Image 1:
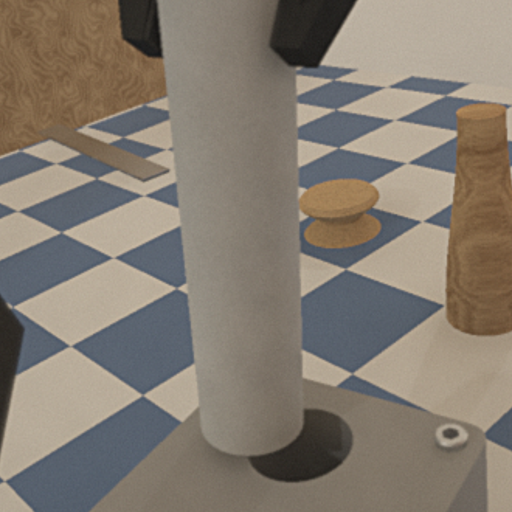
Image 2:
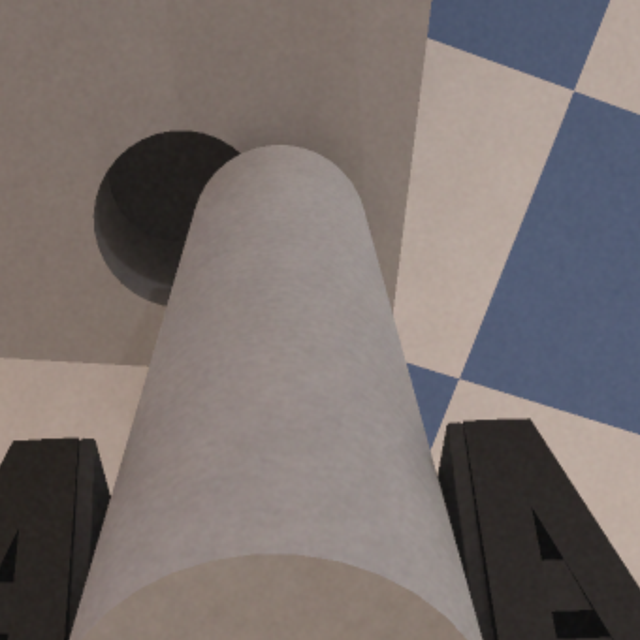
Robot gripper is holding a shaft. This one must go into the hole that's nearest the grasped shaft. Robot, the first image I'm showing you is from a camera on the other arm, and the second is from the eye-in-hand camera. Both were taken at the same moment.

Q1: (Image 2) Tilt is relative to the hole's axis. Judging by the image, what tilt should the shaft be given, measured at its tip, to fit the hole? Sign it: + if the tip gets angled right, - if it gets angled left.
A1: -6°
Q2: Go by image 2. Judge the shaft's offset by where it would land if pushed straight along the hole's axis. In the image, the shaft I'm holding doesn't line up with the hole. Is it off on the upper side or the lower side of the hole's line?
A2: lower
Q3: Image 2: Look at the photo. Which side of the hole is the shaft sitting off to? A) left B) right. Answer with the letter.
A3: B
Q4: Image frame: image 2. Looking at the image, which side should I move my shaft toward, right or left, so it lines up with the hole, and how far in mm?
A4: Left, 10.4 mm
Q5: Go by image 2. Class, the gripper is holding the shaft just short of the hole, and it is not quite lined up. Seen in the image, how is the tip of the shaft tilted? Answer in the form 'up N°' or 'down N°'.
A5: up 4°
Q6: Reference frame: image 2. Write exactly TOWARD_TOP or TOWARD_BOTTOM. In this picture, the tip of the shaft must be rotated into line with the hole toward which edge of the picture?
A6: TOWARD_BOTTOM
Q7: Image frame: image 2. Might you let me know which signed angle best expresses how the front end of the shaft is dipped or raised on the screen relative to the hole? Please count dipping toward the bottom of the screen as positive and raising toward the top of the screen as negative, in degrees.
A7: -4°
